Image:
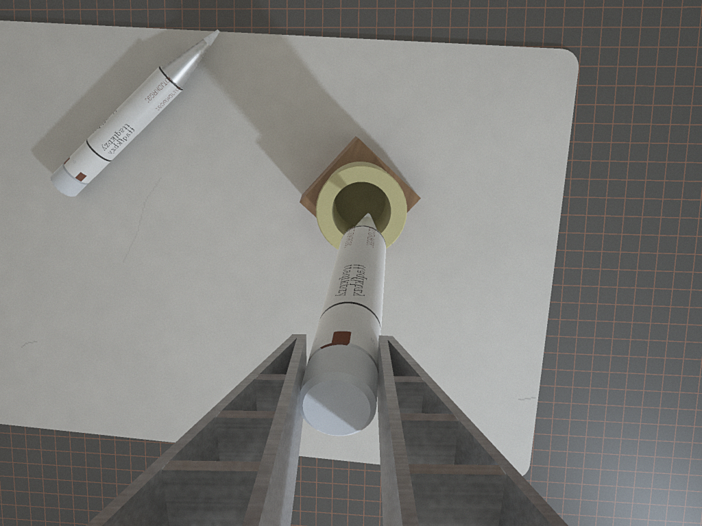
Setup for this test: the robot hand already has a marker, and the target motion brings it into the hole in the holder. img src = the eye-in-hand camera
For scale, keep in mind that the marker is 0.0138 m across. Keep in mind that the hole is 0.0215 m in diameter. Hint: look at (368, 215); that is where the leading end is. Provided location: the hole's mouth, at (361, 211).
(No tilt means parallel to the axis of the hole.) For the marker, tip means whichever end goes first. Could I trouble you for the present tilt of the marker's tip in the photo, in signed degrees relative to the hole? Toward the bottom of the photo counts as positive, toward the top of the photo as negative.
-11°
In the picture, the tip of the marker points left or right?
right
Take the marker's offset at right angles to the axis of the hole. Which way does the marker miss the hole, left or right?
right
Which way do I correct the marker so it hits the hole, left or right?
left
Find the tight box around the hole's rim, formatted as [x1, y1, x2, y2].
[331, 181, 390, 240]
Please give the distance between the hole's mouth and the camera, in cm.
19.9 cm
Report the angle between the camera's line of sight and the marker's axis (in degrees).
19 degrees
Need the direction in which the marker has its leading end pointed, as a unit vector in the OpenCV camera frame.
[0.07, -0.40, 0.91]
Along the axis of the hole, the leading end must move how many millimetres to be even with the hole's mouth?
Unclear when looking along the axis: roughly 0 to 13 mm. A side view would settle it.
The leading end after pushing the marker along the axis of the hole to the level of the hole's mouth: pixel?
(367, 212)
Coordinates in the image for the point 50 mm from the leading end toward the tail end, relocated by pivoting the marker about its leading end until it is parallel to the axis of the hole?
(373, 239)
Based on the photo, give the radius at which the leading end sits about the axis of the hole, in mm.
2.3 mm
